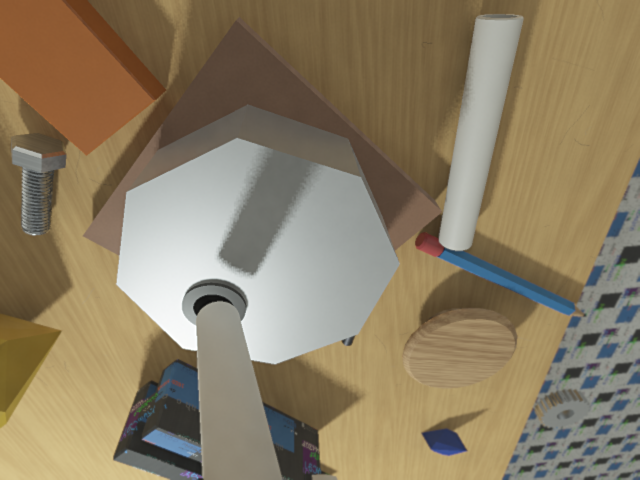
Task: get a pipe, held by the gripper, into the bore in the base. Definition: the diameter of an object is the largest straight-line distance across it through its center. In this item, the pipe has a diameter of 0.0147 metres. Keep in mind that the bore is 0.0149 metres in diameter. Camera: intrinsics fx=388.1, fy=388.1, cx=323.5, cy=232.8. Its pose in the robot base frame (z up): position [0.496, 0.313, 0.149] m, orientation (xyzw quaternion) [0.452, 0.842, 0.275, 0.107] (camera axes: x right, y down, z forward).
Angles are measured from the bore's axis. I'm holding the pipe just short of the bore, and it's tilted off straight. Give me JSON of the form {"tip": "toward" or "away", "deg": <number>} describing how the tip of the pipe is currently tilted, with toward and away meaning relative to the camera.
{"tip": "away", "deg": 19.8}
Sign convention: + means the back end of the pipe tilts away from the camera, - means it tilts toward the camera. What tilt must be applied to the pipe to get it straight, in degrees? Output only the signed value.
+19.8
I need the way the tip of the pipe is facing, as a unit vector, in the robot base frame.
[0.37, -0.06, -0.93]
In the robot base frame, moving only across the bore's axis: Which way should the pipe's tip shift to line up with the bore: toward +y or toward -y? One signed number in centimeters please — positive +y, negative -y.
-0.09
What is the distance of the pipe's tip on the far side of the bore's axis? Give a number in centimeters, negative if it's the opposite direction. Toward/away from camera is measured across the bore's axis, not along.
-0.41
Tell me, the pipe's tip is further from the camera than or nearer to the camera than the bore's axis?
Nearer
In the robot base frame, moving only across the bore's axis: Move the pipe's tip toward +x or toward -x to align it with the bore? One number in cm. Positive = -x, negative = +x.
-0.46
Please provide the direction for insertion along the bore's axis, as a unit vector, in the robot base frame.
[0.00, 0.00, -1.00]
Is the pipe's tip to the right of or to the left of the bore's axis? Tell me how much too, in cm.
0.22 cm right
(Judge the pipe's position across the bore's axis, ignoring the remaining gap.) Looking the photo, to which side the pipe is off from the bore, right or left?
Right
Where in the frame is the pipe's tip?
(218, 321)
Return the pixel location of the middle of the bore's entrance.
(214, 309)
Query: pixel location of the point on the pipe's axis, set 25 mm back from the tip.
(224, 364)
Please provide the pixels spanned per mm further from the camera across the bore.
2.0
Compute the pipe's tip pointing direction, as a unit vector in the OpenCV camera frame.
[-0.32, -0.29, 0.90]
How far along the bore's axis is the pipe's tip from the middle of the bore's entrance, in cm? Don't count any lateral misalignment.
0.91 cm
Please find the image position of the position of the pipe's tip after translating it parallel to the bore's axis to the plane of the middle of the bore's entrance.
(222, 302)
